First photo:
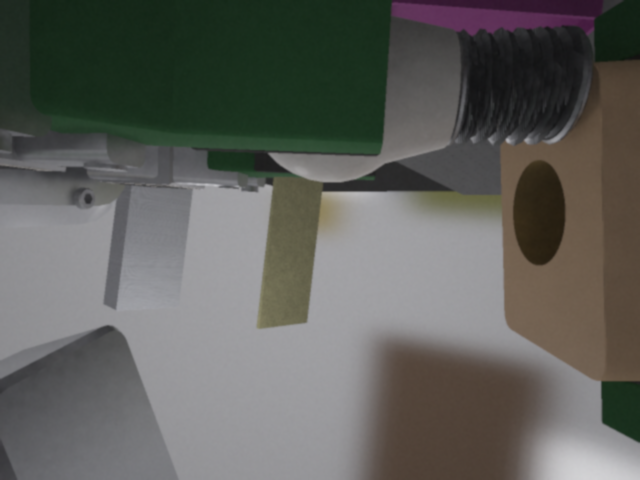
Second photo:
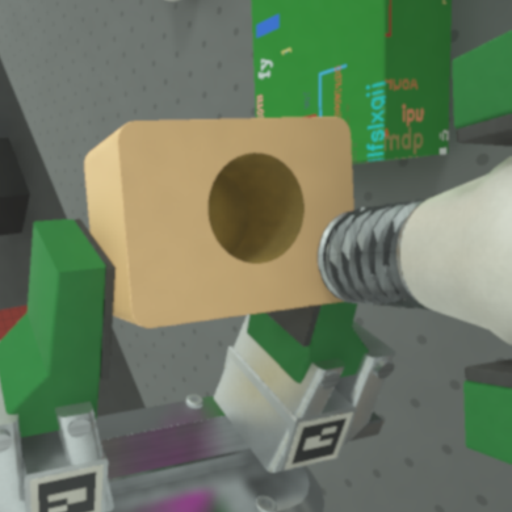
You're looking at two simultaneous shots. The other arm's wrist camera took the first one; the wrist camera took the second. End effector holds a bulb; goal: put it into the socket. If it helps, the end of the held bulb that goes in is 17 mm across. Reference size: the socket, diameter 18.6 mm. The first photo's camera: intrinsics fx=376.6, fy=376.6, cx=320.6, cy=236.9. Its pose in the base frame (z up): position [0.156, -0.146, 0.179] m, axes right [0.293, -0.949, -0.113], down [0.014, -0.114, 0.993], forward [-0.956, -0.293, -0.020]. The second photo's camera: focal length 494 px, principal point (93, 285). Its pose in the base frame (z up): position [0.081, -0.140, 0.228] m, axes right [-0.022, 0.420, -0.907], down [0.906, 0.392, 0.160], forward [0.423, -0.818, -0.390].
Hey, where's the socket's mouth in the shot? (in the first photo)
(535, 213)
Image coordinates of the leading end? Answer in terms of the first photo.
(562, 87)
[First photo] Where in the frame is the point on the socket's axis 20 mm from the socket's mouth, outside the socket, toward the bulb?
(420, 217)
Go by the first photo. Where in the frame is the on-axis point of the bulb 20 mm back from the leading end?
(426, 92)
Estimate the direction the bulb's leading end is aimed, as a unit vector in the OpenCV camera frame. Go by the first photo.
[1.00, 0.00, -0.10]
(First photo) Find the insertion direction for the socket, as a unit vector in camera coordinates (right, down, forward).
[1.00, -0.03, -0.08]
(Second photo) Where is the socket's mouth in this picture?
(257, 208)
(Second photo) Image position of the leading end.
(352, 256)
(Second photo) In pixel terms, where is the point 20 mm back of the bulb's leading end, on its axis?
(466, 252)
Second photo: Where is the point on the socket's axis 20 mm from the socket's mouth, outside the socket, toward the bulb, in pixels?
(348, 193)
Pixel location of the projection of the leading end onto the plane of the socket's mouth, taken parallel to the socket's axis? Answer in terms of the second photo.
(350, 256)
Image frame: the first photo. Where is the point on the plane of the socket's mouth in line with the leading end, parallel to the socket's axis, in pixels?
(565, 87)
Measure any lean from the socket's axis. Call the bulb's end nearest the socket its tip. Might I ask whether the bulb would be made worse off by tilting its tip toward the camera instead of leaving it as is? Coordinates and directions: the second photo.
Yes
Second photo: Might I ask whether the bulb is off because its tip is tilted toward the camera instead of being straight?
Yes
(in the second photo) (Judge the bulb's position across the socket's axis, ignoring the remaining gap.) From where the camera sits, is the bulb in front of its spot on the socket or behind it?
behind
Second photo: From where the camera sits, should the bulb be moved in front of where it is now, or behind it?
in front
